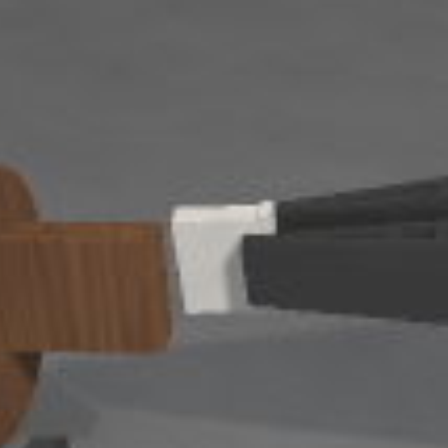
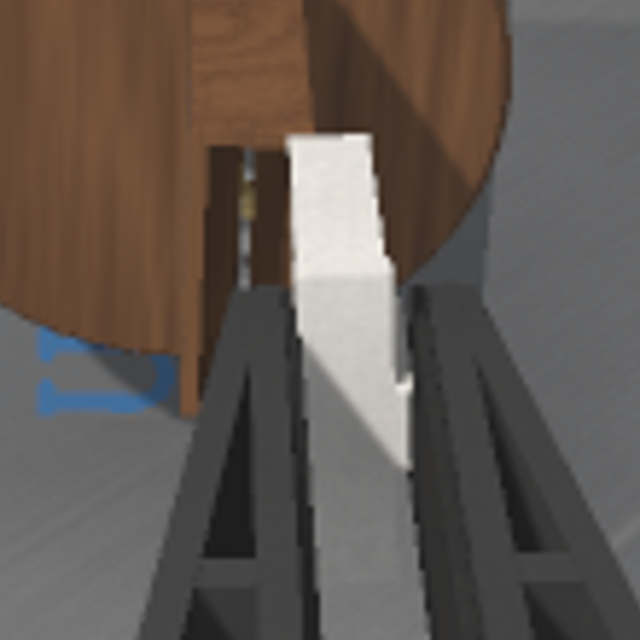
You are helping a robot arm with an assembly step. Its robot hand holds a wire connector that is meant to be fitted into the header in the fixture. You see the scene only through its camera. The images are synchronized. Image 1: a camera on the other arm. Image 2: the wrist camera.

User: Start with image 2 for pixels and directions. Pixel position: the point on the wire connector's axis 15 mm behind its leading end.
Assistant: [343, 389]
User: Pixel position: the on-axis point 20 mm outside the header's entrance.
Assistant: [250, 457]
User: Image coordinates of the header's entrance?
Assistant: [245, 277]
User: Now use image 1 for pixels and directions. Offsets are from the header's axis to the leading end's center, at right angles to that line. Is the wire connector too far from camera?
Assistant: Yes
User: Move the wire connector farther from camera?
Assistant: No
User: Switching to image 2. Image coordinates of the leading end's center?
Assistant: [331, 266]
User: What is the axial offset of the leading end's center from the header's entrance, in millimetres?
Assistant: 2.5 mm
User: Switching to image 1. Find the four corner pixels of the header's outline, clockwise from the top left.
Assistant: [161, 231], [170, 328], [164, 345], [154, 245]
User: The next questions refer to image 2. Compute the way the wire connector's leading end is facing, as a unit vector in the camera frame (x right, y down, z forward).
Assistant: [-0.01, -0.31, 0.95]
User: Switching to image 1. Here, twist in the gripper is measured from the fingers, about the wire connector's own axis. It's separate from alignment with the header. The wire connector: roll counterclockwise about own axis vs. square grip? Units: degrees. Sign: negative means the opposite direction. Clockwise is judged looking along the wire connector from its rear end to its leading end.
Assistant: 1
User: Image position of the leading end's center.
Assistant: [179, 261]
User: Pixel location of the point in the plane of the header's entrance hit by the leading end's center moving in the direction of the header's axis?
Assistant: [167, 261]
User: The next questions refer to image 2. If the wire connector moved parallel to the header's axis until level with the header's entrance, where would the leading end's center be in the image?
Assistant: [329, 246]
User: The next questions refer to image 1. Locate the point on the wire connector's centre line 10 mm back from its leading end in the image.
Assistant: [229, 259]
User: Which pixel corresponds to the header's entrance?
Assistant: [162, 288]
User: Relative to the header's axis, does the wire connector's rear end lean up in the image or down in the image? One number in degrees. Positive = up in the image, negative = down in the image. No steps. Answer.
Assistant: 2
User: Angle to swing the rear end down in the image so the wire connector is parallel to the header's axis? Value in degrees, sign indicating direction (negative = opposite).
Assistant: 2
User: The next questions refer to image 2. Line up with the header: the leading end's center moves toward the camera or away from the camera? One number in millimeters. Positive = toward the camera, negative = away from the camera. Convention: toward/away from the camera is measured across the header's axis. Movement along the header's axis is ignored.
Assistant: -2.2
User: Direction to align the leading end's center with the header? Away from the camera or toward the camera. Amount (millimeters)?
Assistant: Away, 2.2 mm
